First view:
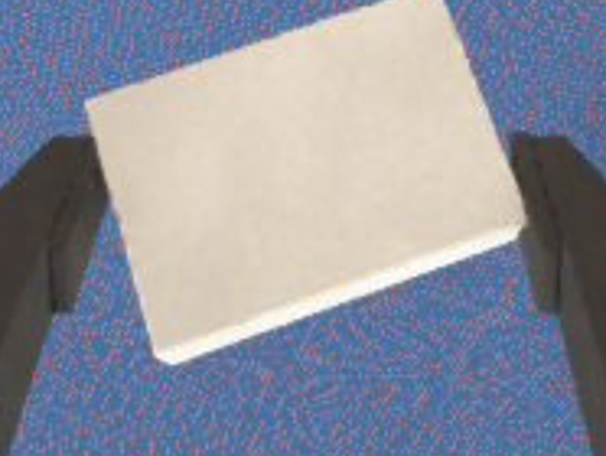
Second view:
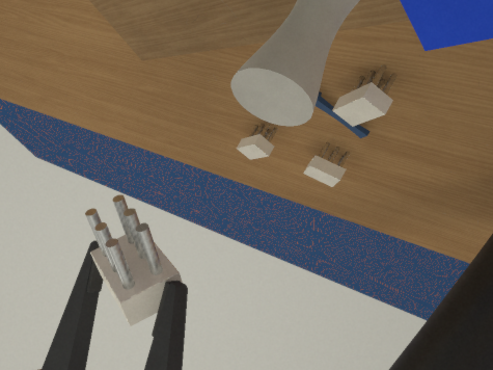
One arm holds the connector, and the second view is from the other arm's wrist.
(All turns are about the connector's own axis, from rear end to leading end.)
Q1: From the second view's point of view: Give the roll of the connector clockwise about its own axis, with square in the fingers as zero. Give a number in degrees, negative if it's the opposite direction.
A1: 19
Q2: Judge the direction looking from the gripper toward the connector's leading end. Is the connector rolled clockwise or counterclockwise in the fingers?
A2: Counterclockwise
